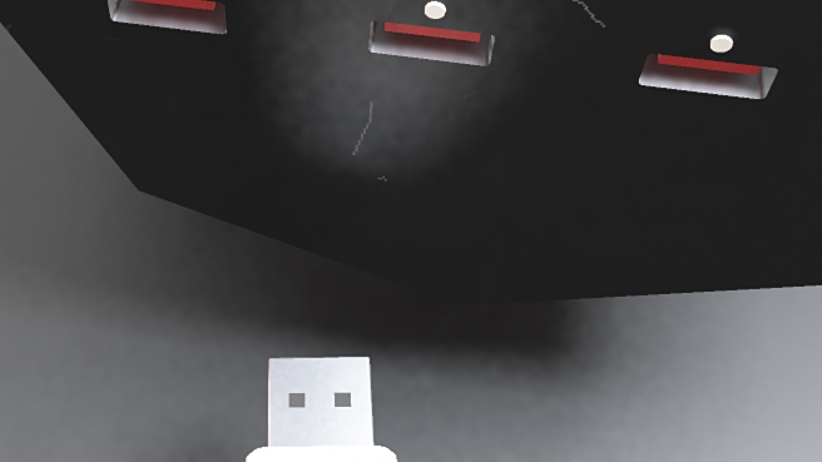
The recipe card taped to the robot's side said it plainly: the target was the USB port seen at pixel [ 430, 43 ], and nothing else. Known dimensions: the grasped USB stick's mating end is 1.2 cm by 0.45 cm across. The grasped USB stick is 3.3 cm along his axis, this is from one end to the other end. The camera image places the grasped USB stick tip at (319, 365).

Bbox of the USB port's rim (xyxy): [368, 20, 495, 66]
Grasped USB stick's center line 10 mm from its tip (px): (320, 443)
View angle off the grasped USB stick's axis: 61.3 deg
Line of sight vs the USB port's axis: 49.3 deg

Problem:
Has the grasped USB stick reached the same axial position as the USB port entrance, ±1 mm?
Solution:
No
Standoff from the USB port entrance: 17 mm
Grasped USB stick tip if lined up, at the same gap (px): (413, 177)

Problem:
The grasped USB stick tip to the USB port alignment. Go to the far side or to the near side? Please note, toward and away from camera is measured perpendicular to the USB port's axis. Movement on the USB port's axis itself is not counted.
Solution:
Near side

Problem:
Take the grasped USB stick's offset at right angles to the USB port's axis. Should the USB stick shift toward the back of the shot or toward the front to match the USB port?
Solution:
Toward the front

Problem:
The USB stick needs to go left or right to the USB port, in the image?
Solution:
Right

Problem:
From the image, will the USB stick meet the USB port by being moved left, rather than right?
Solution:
No

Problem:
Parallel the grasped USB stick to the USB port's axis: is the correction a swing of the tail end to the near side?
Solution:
No

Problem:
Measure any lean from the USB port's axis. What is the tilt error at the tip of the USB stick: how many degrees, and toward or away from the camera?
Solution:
3.1° away from the camera
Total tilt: 9.8 deg
